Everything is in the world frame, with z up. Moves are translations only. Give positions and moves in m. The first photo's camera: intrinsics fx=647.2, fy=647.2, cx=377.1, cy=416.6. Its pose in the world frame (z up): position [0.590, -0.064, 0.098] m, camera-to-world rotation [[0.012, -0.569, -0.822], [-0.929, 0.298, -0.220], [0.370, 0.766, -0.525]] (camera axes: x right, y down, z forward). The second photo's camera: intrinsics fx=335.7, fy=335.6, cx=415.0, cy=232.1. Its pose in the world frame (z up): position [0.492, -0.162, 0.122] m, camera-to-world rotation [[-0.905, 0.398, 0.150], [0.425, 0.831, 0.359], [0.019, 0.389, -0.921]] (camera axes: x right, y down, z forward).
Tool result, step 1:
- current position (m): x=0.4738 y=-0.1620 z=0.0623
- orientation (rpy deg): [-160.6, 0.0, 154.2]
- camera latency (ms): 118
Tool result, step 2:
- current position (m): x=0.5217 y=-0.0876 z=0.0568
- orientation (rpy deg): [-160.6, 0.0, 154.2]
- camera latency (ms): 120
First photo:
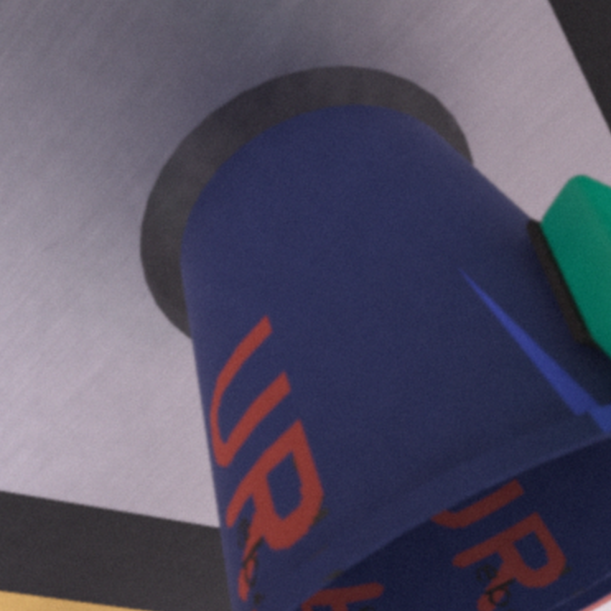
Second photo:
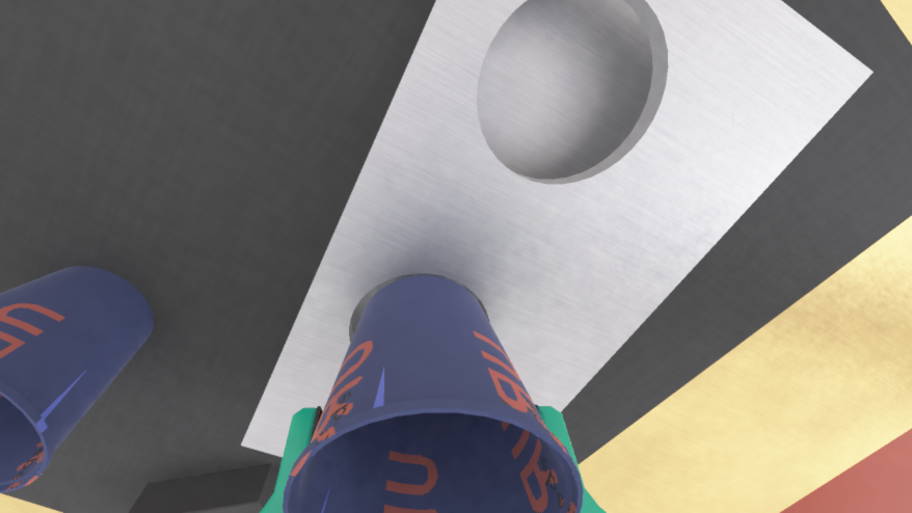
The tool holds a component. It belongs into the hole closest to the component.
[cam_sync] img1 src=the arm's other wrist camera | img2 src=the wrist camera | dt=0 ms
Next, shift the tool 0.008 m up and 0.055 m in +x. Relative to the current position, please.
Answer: x=0.0550 y=0.0000 z=0.0080

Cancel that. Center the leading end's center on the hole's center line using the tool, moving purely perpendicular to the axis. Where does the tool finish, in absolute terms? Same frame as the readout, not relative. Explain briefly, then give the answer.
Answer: Now at x=0.5217 y=-0.0876 z=0.0568
Move by x=0.0020 y=0.0018 z=0.0000
x: 0.5217 + 0.0020 = 0.5237
y: -0.0876 + 0.0018 = -0.0858
z: 0.0568 + 0.0000 = 0.0568
Answer: x=0.5237 y=-0.0858 z=0.0568

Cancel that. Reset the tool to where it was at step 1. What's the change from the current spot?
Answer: x=-0.0479 y=-0.0744 z=0.0055
